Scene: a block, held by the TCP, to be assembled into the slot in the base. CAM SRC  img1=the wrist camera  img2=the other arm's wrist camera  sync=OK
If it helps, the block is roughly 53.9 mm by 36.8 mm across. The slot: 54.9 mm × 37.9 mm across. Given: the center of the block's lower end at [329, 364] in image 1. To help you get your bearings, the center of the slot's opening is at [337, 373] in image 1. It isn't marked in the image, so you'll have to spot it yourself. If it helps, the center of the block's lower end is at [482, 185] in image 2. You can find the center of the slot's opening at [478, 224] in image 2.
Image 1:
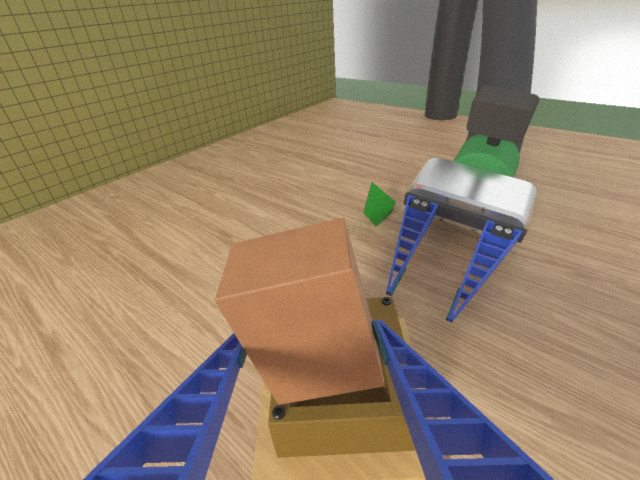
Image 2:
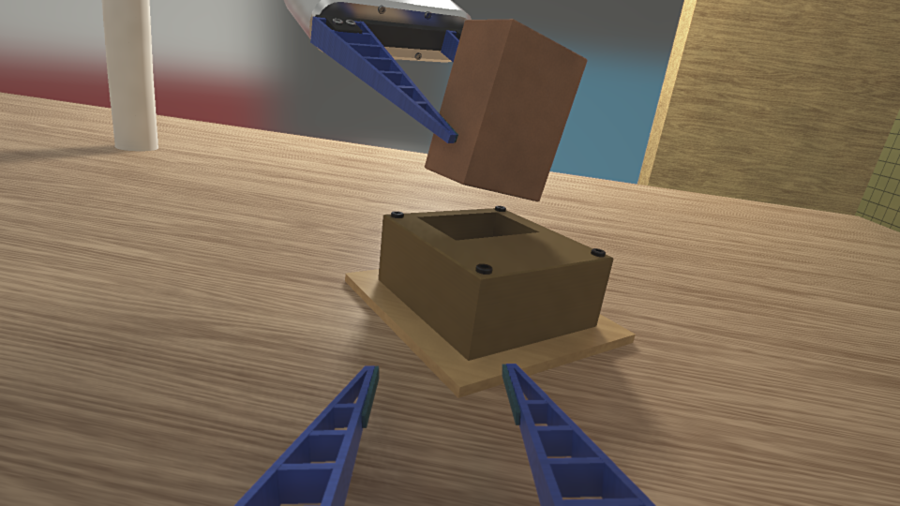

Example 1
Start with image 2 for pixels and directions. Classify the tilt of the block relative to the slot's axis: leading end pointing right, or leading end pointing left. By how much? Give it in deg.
Left, 9 degrees
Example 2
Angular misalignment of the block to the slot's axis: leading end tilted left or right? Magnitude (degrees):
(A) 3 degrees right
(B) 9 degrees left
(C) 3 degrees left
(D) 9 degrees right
B
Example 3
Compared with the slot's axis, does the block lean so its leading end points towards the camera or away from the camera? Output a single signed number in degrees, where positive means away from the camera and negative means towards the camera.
-7
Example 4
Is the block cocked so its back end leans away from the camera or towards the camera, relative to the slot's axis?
Away
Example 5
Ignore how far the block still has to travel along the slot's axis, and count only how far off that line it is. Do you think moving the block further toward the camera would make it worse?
No
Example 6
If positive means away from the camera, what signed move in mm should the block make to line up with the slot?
-8 mm
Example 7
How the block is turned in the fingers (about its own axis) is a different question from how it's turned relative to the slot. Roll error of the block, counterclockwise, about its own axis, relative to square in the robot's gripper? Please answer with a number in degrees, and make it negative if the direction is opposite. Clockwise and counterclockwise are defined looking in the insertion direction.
0
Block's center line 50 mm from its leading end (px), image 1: [302, 299]
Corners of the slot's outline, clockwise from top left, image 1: [292, 349], [379, 344], [391, 401], [289, 407]
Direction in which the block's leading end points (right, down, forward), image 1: [0.26, 0.79, 0.56]
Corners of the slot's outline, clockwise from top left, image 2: [416, 217], [496, 212], [539, 232], [456, 240]
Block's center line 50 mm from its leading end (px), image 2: [510, 92]
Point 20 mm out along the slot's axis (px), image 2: [483, 188]
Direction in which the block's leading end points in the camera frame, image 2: [-0.28, 0.93, 0.23]
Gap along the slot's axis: 20 mm
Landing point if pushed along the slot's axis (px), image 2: [477, 220]
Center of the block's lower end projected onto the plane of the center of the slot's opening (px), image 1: [330, 385]
